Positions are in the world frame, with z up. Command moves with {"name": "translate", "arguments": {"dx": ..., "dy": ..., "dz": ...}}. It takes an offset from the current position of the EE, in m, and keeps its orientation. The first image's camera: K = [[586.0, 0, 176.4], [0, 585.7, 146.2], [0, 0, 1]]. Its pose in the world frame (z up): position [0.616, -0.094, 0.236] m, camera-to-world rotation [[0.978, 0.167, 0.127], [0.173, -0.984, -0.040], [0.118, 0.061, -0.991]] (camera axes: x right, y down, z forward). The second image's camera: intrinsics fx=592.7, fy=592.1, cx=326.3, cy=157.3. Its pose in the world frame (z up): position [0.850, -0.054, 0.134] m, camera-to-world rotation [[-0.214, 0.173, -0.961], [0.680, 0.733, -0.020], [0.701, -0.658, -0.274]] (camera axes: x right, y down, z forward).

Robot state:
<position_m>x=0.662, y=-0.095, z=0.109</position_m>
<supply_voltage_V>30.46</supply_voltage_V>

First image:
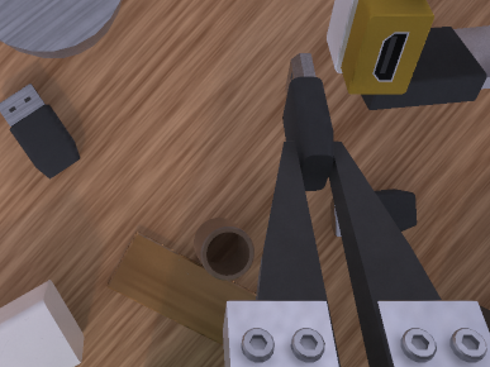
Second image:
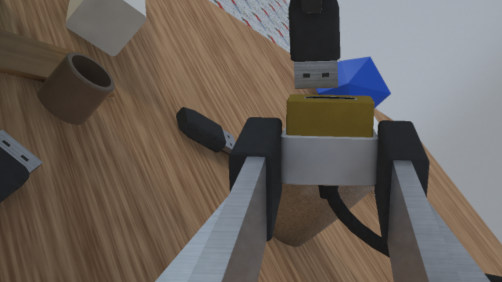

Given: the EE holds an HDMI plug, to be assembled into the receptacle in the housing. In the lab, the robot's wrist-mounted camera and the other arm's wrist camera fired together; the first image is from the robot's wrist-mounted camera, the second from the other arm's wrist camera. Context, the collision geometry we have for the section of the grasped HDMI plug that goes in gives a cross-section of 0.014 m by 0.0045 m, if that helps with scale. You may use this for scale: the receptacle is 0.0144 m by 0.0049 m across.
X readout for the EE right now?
0.662 m

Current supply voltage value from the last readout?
30.46 V
